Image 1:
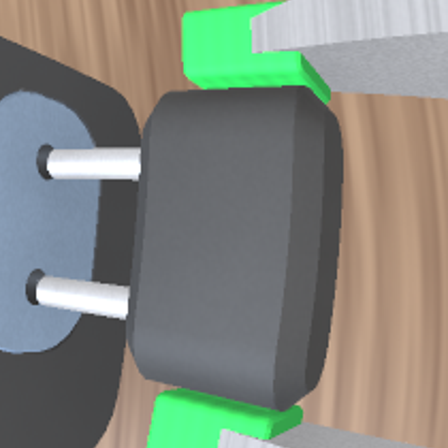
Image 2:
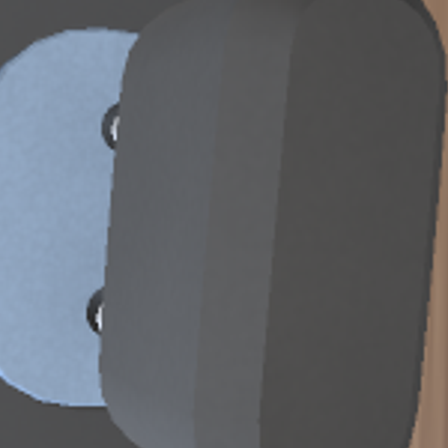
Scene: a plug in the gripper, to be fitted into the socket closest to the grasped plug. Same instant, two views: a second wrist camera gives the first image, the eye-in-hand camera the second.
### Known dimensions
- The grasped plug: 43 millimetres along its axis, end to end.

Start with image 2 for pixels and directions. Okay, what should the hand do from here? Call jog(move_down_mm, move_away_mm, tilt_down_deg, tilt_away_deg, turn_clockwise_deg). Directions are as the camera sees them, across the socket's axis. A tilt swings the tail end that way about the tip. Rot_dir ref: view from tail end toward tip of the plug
jog(-0.3, -0.1, 0, 0, 0)
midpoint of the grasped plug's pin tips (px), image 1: (48, 227)
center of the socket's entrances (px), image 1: (42, 224)
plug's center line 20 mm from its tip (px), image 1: (165, 235)
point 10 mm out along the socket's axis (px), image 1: (97, 228)
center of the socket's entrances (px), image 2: (118, 219)
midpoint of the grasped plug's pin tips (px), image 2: (122, 223)
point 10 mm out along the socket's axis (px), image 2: (153, 221)
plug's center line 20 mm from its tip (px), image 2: (201, 229)
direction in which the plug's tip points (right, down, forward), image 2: [-0.49, -0.13, 0.86]
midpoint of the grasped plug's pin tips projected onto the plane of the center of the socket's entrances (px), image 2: (119, 222)
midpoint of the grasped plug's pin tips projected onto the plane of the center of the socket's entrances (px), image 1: (42, 226)
